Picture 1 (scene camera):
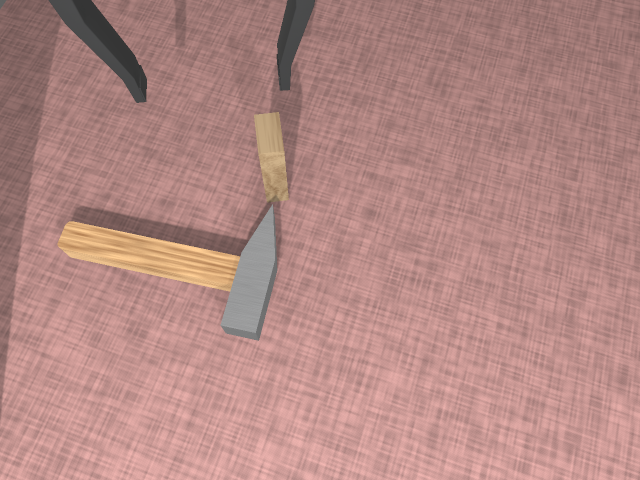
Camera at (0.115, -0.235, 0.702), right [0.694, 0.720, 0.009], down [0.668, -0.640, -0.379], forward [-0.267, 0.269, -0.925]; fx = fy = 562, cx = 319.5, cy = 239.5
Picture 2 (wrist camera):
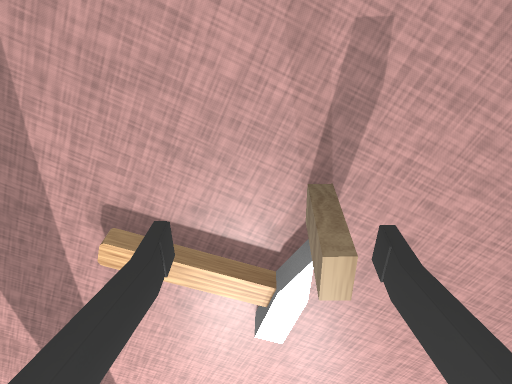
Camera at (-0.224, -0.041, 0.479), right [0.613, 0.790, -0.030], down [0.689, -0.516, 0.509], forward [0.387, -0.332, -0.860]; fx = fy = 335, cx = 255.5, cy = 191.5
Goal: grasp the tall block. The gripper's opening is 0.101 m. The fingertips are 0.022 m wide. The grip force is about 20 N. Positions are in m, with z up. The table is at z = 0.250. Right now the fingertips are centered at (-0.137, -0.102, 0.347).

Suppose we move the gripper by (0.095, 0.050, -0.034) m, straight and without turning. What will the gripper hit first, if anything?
The tall block

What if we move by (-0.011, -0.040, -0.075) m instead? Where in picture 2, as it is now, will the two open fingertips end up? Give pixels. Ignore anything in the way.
(147, 189) and (287, 191)

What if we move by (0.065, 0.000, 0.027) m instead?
(250, 353) and (451, 358)

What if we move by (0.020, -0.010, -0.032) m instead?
(195, 234) and (360, 237)

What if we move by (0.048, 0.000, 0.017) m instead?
(230, 319) and (429, 324)

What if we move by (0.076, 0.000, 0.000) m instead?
(264, 321) and (437, 325)

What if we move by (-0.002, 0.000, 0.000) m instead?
(170, 236) and (373, 240)

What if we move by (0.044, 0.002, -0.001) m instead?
(232, 286) and (416, 290)

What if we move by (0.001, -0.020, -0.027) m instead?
(161, 226) and (331, 229)
